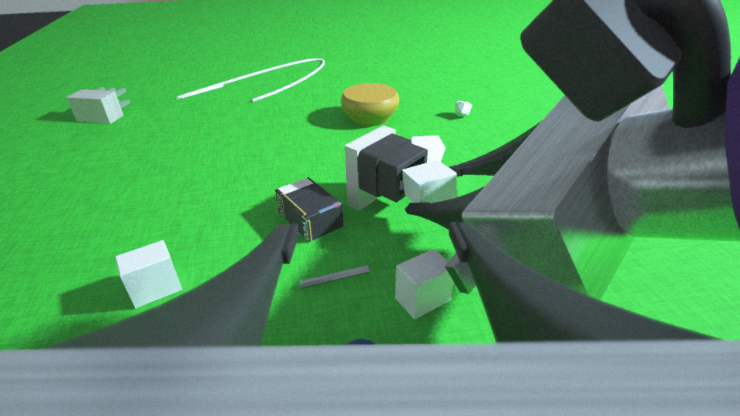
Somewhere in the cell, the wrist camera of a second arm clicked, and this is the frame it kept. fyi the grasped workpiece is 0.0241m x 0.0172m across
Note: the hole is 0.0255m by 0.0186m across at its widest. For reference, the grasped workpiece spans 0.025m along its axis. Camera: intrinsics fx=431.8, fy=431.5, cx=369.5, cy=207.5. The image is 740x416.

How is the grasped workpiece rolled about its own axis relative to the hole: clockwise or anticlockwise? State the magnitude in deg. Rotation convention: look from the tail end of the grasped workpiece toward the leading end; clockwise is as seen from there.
2 degrees anticlockwise
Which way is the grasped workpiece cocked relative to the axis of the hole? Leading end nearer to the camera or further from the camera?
further
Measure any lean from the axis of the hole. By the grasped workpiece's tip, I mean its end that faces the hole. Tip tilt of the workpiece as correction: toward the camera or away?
As correction, the tip should be tilted 29° toward the camera.
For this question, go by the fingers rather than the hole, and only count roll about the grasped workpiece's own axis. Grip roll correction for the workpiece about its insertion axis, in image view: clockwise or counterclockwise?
counterclockwise
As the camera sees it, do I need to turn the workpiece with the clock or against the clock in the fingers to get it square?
against
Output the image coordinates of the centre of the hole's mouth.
x=412, y=175
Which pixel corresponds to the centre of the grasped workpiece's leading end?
x=420, y=177
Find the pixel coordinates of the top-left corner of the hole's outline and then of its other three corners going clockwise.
x=400, y=170, x=424, y=155, x=423, y=180, x=399, y=196
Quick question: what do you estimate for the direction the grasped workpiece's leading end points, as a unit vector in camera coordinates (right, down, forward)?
[-0.33, -0.41, 0.85]
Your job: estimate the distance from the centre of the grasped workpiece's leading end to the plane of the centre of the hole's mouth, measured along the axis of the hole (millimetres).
7.0
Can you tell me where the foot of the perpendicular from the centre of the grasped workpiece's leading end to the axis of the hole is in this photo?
x=421, y=179
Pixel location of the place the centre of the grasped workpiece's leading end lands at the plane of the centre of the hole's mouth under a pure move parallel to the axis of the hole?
x=411, y=173
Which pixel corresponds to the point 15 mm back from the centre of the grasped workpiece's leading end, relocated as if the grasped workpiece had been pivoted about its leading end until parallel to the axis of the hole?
x=441, y=185
